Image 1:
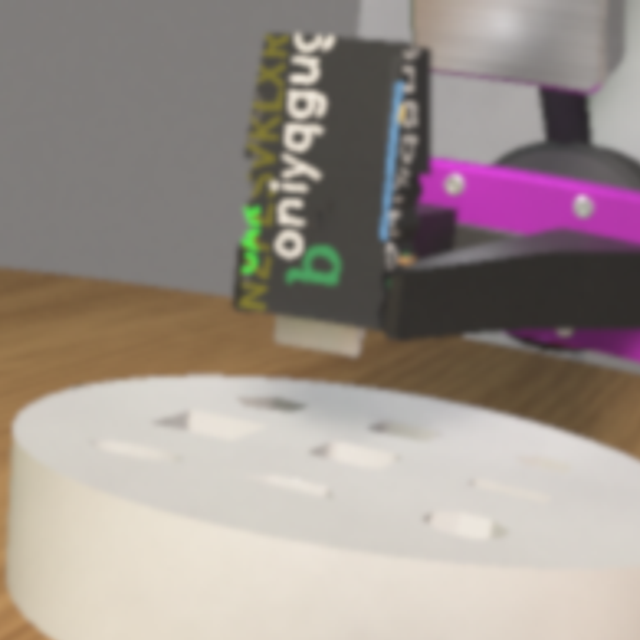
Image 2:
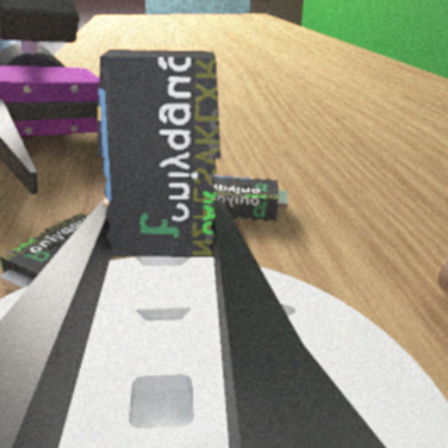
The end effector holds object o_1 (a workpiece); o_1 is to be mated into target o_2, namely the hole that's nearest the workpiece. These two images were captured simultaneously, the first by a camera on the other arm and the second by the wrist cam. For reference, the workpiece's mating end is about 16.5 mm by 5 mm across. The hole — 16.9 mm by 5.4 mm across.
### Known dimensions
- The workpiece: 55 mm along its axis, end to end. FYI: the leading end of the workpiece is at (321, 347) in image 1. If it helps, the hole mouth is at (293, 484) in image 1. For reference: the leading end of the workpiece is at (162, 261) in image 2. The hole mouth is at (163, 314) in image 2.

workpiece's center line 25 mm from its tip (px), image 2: (161, 176)
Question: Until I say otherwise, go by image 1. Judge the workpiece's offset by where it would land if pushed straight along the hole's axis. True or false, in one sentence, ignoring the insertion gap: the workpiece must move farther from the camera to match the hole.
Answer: False, it must not move farther from the camera.
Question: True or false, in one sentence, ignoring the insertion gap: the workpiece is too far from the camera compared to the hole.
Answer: True, it is too far from the camera.
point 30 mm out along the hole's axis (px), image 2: (160, 230)
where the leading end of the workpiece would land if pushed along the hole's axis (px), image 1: (304, 477)
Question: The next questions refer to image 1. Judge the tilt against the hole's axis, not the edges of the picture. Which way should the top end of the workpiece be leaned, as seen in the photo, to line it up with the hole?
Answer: Right
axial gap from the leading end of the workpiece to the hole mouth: 2.41 cm
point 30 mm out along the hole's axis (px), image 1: (314, 318)
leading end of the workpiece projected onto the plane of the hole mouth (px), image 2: (165, 328)
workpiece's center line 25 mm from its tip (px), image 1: (333, 209)
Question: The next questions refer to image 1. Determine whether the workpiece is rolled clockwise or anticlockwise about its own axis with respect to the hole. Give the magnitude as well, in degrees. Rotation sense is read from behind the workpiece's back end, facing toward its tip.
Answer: 2° clockwise
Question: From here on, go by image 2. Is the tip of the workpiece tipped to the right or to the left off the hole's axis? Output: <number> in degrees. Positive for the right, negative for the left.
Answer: -1
